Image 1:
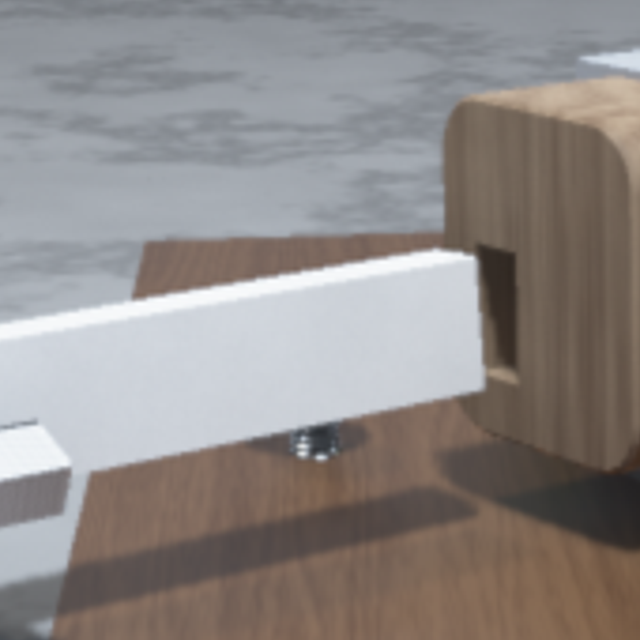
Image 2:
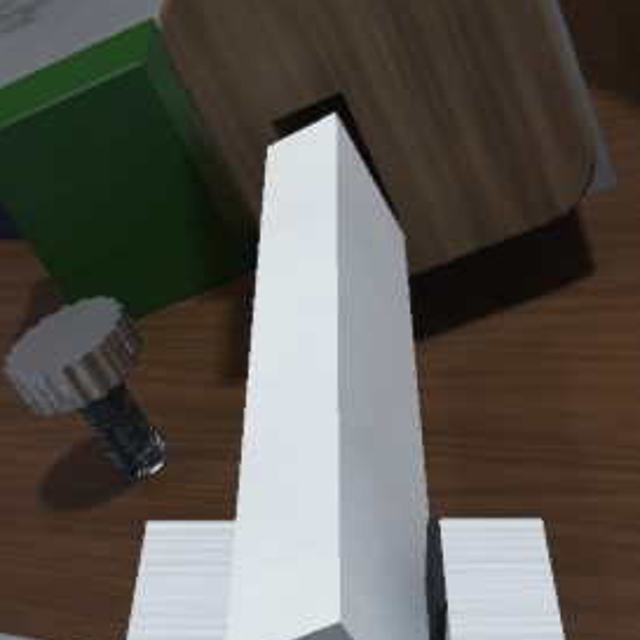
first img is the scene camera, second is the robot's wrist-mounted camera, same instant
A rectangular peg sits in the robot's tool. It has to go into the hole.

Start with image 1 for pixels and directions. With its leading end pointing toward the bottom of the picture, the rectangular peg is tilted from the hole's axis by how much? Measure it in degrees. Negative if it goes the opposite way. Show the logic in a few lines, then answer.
Leading end at (460, 319)
50 mm back along its center line: (214, 366)
If it were straight, that would be at (214, 365)
The difference has a component of 1.1 px toward the bottom of the picture
At about 5.94 px/mm, that's 1.1 / 5.94 = 0.2 mm
Its back end leans asin(0.2 / 50) = 0° that way
=> 0
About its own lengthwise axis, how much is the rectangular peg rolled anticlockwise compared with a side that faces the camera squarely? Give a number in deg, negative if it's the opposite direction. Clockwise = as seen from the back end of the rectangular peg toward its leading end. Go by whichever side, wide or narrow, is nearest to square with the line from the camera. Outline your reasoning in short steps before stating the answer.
Across its leading end, its midline runs from (455, 253) to (464, 385)
Square to the camera, that would run from (447, 254) to (472, 385)
So it's rolled about 12° clockwise
=> -12
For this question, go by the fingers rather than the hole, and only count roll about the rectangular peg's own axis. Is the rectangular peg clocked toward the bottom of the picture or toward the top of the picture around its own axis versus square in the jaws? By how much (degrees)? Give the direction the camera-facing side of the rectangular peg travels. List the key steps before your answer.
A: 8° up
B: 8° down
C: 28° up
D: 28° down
Across its leading end, its midline runs from (455, 253) to (464, 385)
Square in the fingers, that would run from (473, 264) to (446, 373)
So it's rolled about 28° toward the top of the picture
=> C
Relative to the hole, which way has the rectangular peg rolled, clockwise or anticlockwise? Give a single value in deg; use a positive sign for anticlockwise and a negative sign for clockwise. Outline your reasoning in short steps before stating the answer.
Across its leading end, its midline runs from (455, 253) to (464, 385)
Matched to the hole, that would run from (458, 254) to (462, 384)
So it's rolled about 4° anticlockwise
=> 4
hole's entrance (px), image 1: (496, 313)
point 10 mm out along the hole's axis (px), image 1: (451, 321)
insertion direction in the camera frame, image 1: [0.74, -0.16, 0.65]
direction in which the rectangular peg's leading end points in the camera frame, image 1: [0.74, -0.16, 0.65]
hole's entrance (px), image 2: (336, 171)
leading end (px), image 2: (337, 192)
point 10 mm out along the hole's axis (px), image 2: (337, 198)
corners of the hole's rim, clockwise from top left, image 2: (270, 121), (342, 91), (399, 219), (332, 246)
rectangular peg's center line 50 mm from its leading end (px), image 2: (338, 361)
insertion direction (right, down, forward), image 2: [-0.01, -0.63, 0.77]
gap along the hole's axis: 8.1 mm
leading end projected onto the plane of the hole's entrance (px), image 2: (337, 170)
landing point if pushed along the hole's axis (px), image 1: (497, 312)
